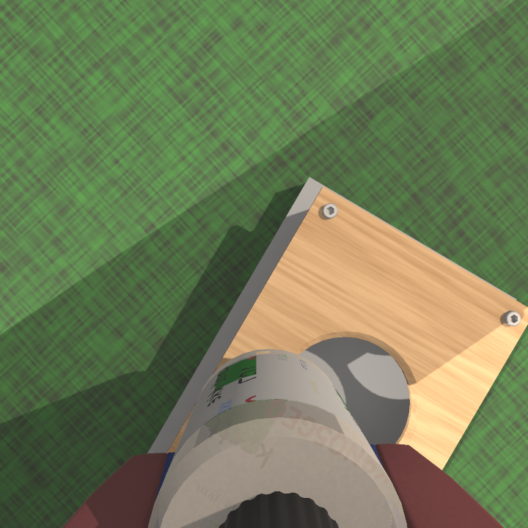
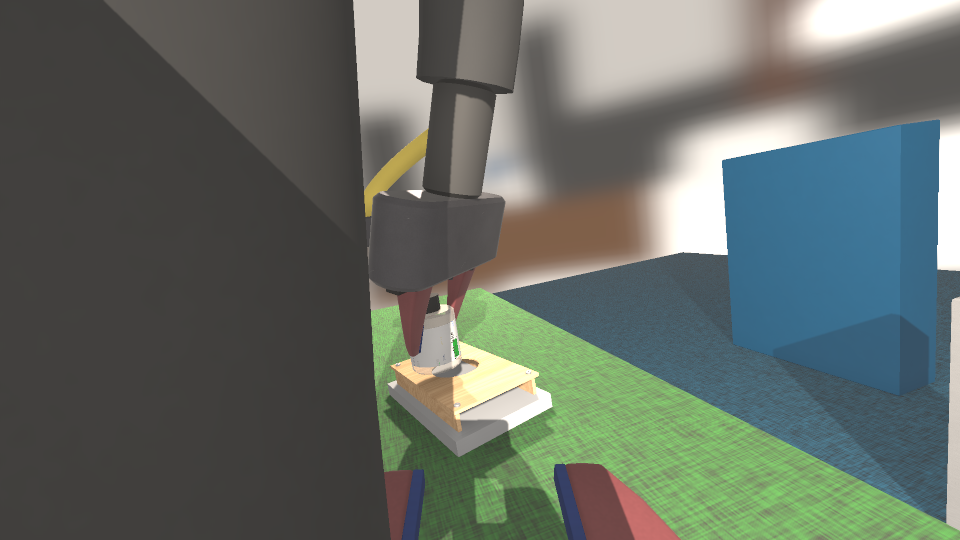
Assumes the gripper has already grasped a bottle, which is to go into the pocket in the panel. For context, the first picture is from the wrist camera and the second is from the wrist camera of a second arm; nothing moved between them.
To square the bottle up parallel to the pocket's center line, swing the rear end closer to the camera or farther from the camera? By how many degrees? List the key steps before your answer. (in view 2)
If it were straight, the bottle would be seen about 69° from end-on
It's seen about 69° from end-on
Its rear end leans 69 - 69 = 0°
=> 0 degrees
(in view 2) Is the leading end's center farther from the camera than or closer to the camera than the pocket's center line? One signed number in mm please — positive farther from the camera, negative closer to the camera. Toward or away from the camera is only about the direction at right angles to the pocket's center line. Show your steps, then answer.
View 2: leading end at [437, 365], pocket at [455, 365]
View 1: leading end at [268, 420], pocket at [345, 406]
Let g be the gap along the axis, d the offset away from view 2's camera, and s the offset to the right in view 2
s ≈ -14.1 mm
In view 2 it looks 3.2 mm out along the axis: 0.93 g + 0.37 d + 0.01 s = 3.2
In view 1 it looks -20.2 mm across the axis (right is positive): 1.0 d + 0.09 s = -20.2
Solving: g = 11.1 mm, d = -18.9 mm
=> -18.9
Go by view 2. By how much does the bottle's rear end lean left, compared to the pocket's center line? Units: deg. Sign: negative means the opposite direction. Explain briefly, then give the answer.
Leading end at [437, 365]
30 mm back along its center line: [431, 329]
If it were straight, that would be at [431, 330]
The difference has a component of 0.1 px right
At about 1.26 px/mm, that's 0.1 / 1.26 = 0.1 mm
Its rear end leans asin(0.1 / 30) = 0° that way
=> 0
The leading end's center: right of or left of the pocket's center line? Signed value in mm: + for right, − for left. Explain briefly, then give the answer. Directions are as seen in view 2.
Leading end at [437, 365], pocket at [455, 365]
Gap along the axis ≈ 11.1 mm
Pushed straight in, it lands at [440, 377]
Its miss has a component of 16.8 px left
Scale that way ≈ 1.19 px/mm
Offset = 16.8 / 1.19 = 14.1 mm
=> -14.1
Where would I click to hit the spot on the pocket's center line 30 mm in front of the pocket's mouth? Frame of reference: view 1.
[377, 460]
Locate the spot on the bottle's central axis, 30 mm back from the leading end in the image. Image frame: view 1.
[273, 490]
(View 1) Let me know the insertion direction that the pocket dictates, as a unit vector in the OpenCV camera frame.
[-0.01, -0.01, 1.00]
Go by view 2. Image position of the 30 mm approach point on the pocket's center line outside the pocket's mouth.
[449, 333]
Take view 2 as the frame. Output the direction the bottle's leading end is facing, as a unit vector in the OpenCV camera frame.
[0.15, 0.98, 0.14]
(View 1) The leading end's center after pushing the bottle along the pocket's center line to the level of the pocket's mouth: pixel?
[267, 404]
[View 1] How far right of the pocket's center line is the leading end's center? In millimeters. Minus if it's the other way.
-22.3
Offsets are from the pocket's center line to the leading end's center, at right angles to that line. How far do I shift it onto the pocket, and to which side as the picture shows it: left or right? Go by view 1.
22.3 mm to the right
